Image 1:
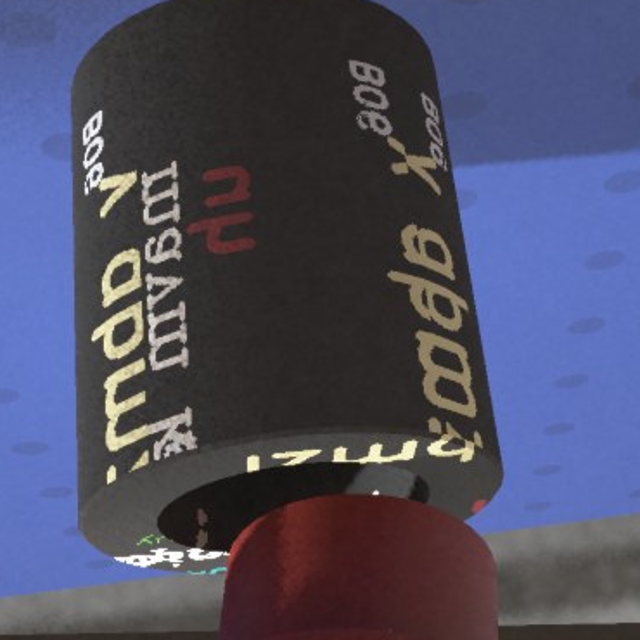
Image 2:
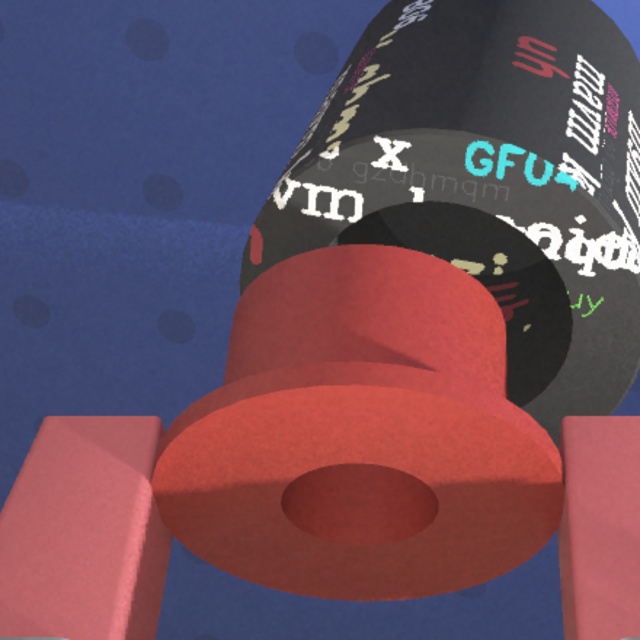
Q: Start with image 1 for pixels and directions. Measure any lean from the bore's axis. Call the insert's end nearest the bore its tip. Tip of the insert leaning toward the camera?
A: No
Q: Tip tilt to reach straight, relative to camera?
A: 17.4° toward the camera.
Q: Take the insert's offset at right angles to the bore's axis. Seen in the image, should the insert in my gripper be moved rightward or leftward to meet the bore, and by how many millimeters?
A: Leftward, 5.3 mm
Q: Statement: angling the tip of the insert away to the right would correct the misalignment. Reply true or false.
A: false
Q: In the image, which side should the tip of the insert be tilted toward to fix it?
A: Left
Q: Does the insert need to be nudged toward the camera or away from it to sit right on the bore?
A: Toward it
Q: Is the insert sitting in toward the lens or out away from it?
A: out
